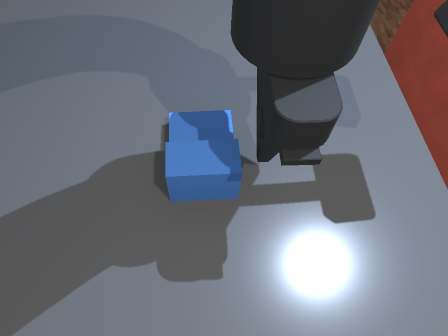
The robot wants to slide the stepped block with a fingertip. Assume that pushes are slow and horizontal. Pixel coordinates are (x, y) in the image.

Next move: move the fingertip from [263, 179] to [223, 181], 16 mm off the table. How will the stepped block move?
It slides, and turns clockwise by about 10° (seen from above).
